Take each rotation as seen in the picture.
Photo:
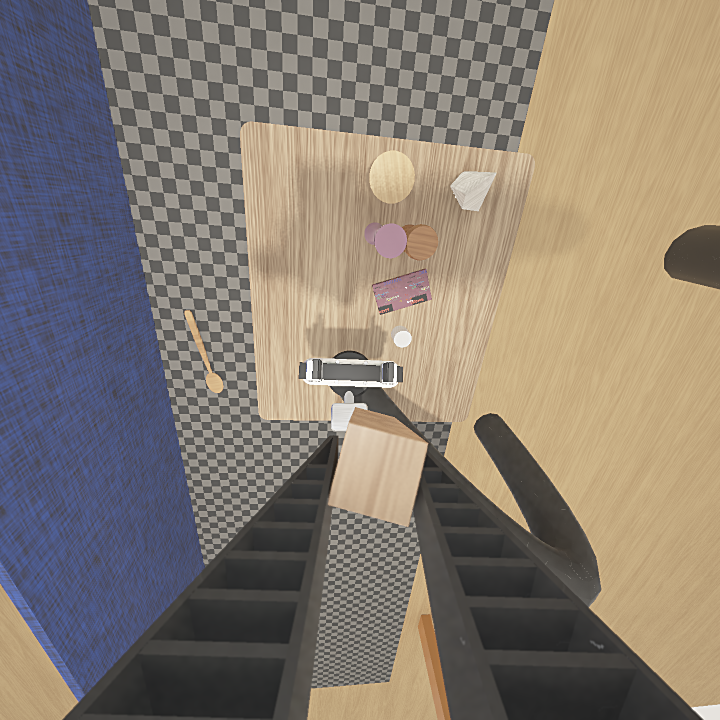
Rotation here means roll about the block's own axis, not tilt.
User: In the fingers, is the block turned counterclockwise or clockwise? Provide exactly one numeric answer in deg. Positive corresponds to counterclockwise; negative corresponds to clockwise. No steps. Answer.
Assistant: -13
